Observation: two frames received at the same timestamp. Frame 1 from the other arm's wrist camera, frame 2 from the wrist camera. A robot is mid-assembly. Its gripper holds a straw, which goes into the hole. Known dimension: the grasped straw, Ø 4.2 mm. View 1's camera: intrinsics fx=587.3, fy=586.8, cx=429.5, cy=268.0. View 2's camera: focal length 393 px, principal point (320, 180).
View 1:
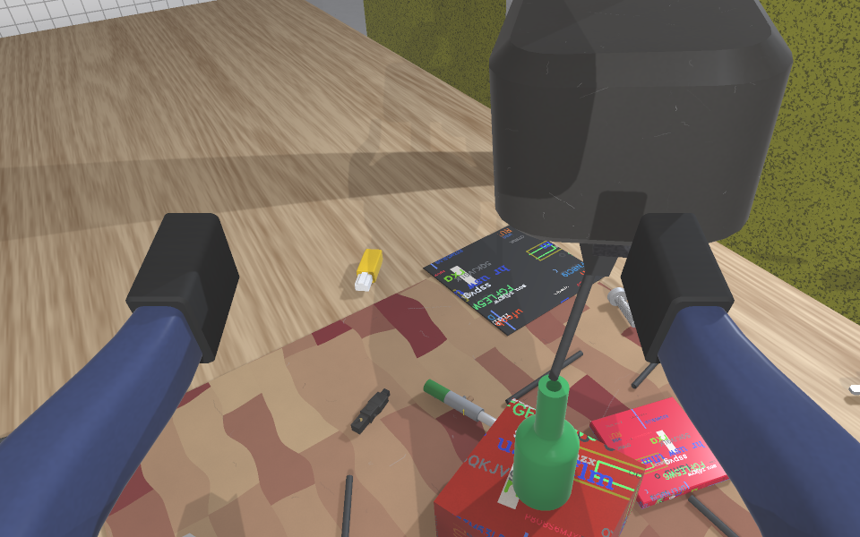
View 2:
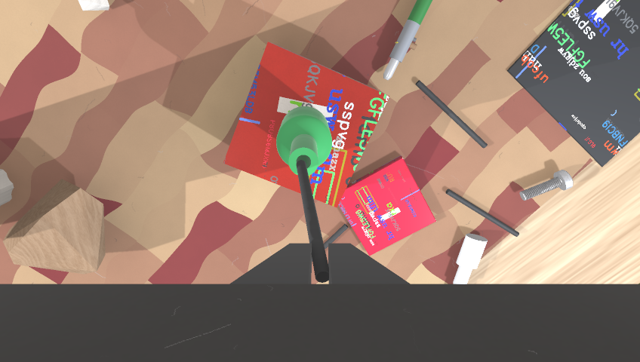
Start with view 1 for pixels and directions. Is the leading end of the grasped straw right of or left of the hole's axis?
left

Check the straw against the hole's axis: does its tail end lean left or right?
right

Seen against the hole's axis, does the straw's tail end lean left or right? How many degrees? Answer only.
9° right

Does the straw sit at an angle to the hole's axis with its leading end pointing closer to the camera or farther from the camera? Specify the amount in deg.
6° closer

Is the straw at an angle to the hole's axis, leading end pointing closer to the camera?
yes

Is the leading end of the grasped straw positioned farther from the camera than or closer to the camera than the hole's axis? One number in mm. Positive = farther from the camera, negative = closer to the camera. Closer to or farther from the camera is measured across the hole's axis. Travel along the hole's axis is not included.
-1.1

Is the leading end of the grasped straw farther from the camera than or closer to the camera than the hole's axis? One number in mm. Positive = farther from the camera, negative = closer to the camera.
-1.1
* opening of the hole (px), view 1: (553, 385)
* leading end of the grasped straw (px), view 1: (553, 377)
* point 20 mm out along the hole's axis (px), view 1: (557, 354)
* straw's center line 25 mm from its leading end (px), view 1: (568, 334)
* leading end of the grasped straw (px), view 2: (301, 164)
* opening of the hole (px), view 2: (303, 162)
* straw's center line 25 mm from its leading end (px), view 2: (306, 192)
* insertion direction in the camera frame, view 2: [-0.03, -0.31, 0.95]
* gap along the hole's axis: 6.5 mm
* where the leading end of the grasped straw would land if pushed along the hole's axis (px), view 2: (301, 160)
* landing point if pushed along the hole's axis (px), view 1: (551, 387)
